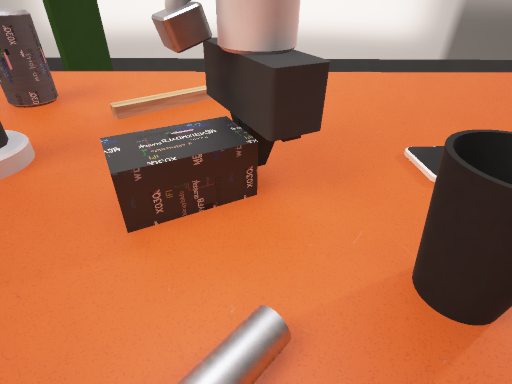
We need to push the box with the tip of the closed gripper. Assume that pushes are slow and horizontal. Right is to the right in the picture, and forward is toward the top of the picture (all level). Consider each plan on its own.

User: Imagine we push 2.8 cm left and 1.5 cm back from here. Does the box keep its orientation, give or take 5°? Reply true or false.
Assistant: true

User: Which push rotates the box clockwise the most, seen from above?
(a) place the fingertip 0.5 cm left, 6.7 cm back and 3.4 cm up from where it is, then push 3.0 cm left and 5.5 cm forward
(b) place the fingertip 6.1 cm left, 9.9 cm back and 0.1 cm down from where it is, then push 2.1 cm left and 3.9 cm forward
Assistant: (b)

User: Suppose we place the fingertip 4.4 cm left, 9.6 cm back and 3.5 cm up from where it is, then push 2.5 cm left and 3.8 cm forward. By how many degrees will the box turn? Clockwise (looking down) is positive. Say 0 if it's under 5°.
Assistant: 9
